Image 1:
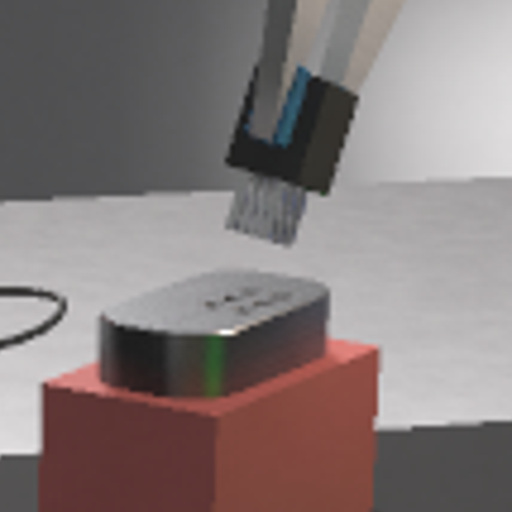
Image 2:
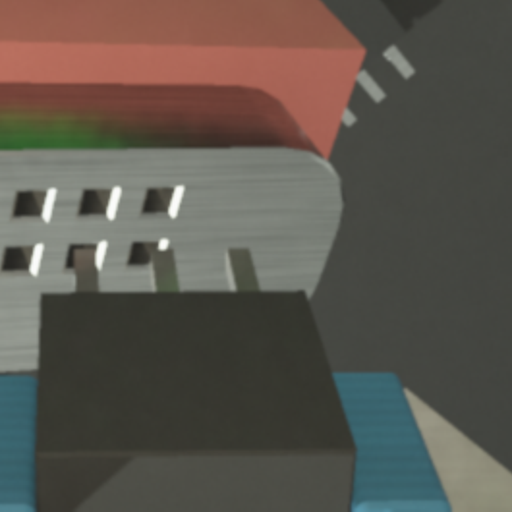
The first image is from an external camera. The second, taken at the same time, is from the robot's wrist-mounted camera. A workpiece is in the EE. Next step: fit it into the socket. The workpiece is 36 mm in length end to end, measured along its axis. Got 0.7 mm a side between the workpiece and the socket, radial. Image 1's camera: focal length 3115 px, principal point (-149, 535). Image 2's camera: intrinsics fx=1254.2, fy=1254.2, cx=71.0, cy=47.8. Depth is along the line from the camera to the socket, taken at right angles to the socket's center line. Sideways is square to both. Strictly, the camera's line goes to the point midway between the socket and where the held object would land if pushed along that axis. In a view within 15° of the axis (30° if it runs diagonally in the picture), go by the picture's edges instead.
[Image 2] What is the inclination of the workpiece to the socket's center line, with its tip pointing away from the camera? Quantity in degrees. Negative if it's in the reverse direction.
16
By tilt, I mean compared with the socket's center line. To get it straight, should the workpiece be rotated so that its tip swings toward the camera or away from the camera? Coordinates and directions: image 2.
Toward the camera
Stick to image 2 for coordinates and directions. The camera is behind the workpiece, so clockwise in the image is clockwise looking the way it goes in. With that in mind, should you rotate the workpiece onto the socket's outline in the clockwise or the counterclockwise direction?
Rotate it in the clockwise direction.
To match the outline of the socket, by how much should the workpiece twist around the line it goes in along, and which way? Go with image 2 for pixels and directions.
Clockwise, 10°.
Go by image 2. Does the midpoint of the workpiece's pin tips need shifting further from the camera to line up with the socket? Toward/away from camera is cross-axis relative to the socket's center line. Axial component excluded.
Yes
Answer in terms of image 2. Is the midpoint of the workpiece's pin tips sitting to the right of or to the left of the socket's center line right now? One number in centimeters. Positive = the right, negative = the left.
0.40
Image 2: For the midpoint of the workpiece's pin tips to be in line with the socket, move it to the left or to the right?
Left
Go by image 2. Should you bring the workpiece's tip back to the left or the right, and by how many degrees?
The left, 11°
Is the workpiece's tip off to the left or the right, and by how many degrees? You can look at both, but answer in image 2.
The right, 11°
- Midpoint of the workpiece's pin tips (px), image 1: (258, 238)
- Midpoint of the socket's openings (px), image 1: (245, 300)
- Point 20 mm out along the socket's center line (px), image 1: (249, 212)
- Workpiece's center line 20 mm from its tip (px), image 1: (286, 150)
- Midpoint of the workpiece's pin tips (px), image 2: (160, 291)
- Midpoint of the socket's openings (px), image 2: (90, 231)
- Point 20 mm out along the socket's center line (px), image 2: (148, 352)
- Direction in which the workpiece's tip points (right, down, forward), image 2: [0.00, -0.37, 0.93]
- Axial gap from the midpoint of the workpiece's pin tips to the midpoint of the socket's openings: 1.51 cm
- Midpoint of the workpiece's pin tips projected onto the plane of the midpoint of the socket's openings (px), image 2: (115, 204)
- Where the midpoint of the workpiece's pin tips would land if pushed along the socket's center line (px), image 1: (255, 305)
